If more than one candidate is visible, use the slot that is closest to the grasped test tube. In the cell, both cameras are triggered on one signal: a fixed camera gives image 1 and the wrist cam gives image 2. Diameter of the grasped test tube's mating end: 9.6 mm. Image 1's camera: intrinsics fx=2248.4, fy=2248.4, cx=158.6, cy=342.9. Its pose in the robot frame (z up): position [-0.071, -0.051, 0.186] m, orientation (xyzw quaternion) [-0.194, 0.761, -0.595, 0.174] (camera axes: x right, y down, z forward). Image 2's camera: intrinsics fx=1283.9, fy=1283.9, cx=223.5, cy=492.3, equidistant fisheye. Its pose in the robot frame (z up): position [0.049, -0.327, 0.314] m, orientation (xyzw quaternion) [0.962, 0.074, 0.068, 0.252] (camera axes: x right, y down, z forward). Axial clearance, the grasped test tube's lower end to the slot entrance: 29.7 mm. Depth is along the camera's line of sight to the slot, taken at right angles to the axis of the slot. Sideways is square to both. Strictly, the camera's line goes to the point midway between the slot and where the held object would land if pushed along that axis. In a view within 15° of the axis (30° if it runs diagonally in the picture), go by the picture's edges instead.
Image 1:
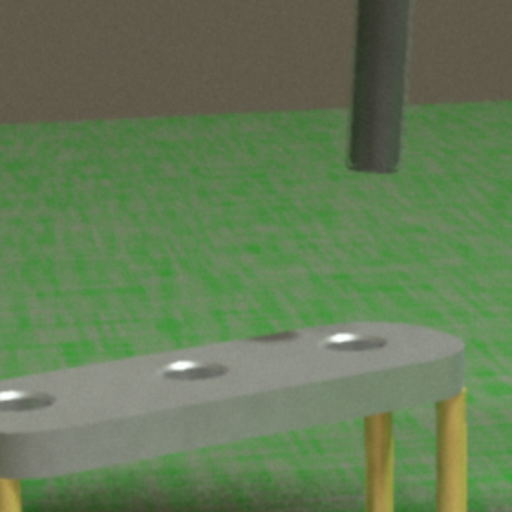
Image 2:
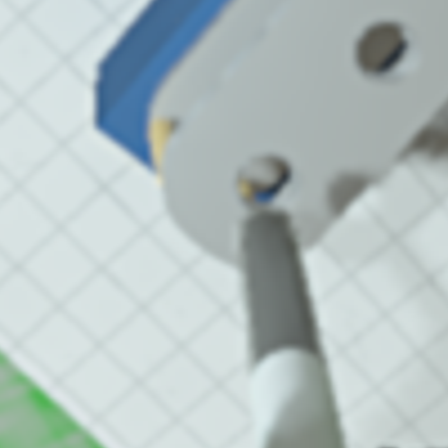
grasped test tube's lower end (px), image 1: (373, 169)
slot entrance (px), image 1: (352, 342)
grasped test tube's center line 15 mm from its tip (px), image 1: (379, 78)
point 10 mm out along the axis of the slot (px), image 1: (351, 284)
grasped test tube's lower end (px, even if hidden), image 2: (265, 231)
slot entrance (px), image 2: (268, 185)
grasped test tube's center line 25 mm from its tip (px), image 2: (276, 297)
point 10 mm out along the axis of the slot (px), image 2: (276, 201)
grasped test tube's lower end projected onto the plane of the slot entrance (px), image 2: (244, 179)
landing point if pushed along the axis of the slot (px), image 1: (375, 345)

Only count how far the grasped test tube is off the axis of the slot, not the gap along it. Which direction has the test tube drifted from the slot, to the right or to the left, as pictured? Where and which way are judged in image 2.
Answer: It has drifted to the left.

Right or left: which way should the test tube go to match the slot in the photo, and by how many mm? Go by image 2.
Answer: Right, 3.5 mm

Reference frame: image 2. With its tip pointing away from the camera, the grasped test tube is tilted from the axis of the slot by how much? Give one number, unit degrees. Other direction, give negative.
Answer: -1

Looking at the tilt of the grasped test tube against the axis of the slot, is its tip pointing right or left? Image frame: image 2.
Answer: right

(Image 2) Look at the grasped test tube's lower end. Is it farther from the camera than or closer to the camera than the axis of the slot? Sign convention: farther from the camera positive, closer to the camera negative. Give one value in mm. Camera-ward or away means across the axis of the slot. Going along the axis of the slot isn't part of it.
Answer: -2.9

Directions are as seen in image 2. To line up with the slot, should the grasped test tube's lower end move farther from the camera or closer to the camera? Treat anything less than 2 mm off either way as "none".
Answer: farther

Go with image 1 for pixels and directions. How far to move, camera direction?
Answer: 2.4 mm away from the camera.

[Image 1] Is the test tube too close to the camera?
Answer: Yes.

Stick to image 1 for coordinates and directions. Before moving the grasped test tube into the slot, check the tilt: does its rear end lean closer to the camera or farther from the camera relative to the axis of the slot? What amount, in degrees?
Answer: 2 degrees farther

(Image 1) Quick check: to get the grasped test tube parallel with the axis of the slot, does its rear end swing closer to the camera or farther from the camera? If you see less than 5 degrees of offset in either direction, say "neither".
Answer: neither
